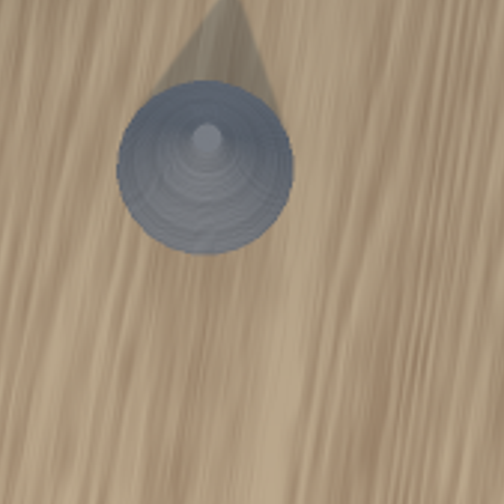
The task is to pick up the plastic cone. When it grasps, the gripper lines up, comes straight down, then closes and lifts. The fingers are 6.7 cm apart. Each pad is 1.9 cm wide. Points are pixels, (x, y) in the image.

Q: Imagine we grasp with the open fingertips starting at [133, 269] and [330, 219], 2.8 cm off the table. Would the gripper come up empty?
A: Yes
